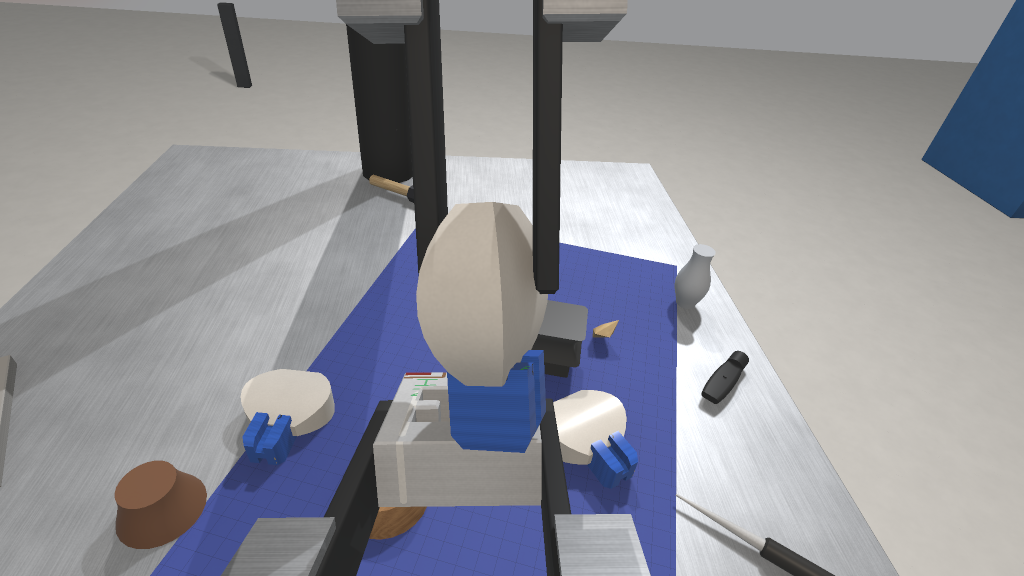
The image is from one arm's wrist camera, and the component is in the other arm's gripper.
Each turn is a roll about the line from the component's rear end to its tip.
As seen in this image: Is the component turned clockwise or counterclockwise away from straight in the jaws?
clockwise

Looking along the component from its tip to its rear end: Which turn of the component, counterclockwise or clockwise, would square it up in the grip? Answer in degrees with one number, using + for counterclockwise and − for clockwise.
-14

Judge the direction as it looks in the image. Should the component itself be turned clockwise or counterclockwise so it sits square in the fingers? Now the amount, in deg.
14° counterclockwise
